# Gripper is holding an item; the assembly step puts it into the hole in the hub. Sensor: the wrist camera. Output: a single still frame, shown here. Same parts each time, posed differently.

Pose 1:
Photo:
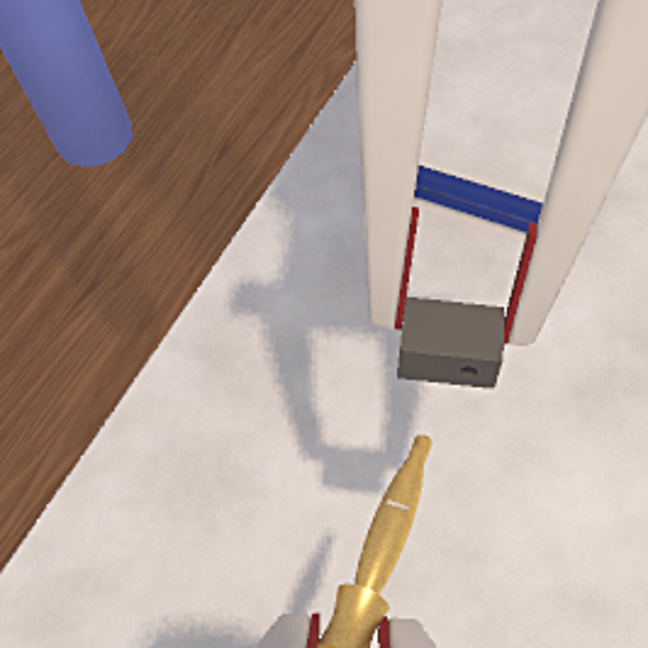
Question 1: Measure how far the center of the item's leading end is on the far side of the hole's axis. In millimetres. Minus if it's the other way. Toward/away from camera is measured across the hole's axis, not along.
-4.1
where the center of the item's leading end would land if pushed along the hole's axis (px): (431, 359)
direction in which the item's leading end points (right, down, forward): [0.34, -0.71, 0.61]
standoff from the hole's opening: 21.7 mm

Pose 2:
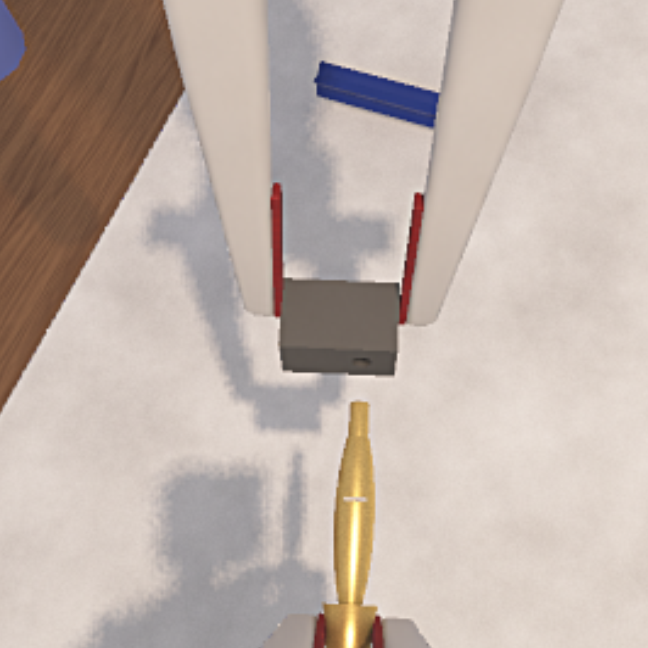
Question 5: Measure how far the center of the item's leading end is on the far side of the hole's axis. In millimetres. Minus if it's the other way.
1.6
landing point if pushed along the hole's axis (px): (361, 365)
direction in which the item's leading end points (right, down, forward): [0.05, -0.95, 0.30]
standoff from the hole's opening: 8.7 mm

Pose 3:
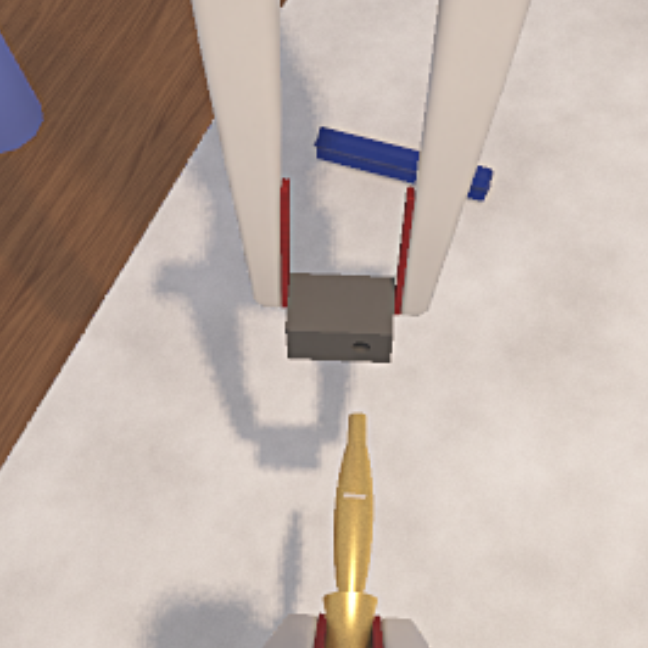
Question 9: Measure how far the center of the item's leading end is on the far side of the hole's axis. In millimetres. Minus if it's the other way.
0.0
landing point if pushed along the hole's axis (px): (360, 347)
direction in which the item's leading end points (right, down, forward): [0.03, -0.85, 0.53]
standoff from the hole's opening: 18.1 mm

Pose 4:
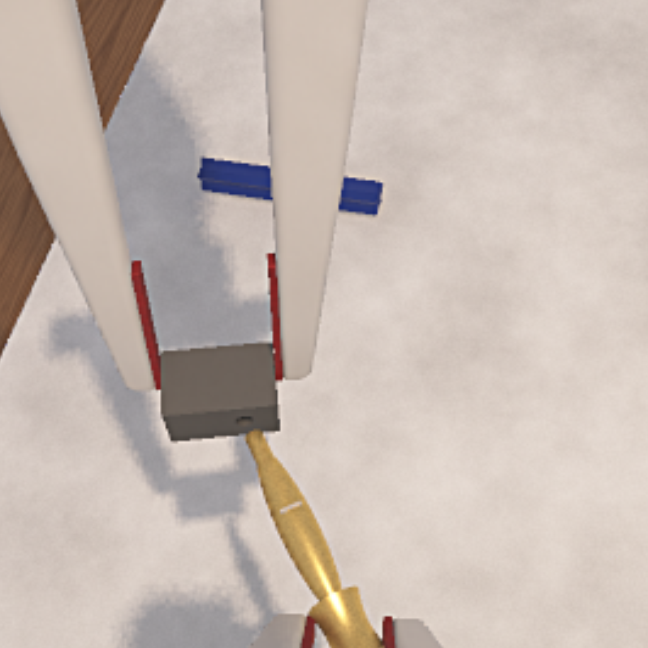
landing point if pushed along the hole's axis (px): (252, 420)
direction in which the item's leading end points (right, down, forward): [-0.45, -0.76, 0.47]
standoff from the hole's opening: 3.5 mm

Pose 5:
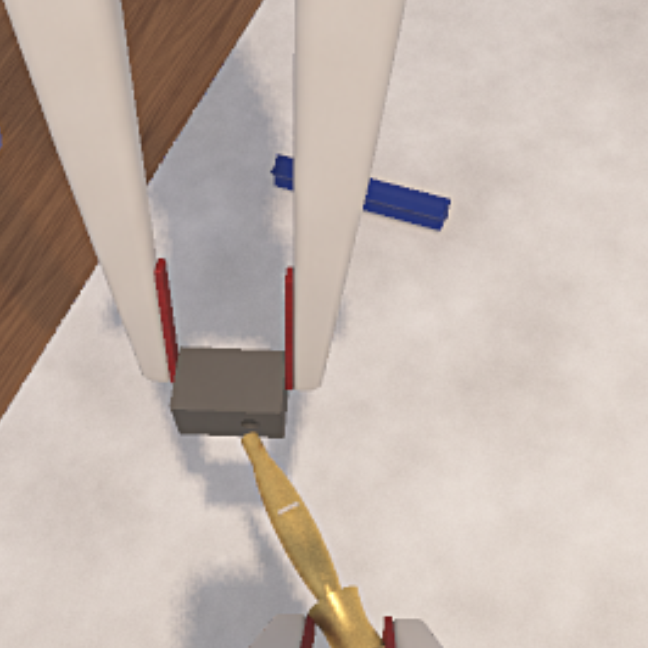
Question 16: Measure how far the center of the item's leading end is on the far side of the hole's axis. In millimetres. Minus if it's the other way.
-4.5
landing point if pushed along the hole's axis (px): (251, 415)
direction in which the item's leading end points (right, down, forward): [-0.47, -0.75, 0.47]
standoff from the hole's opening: 5.5 mm

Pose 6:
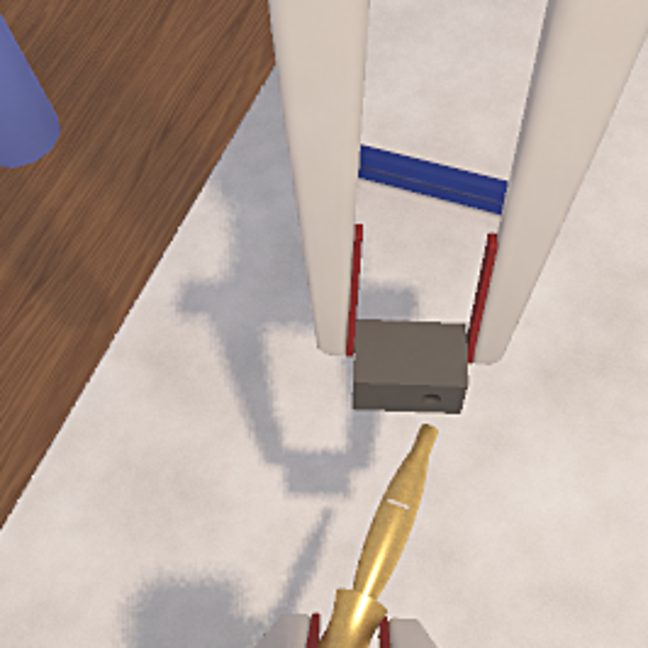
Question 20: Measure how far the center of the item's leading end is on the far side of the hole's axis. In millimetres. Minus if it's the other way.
3.5
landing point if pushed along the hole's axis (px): (429, 406)
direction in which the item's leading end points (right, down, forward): [0.37, -0.79, 0.48]
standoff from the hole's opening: 5.6 mm

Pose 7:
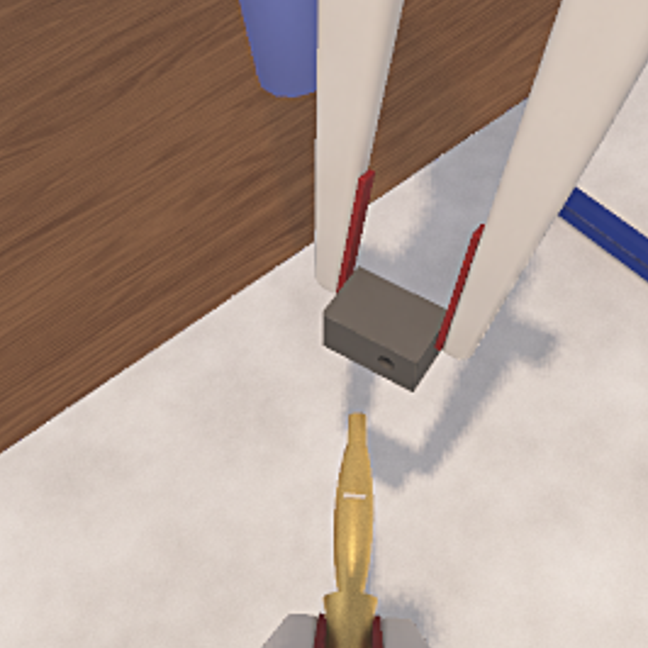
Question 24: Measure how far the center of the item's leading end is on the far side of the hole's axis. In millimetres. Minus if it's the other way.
3.9
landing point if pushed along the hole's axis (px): (387, 373)
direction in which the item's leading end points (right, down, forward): [0.03, -0.85, 0.53]
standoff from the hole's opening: 13.1 mm
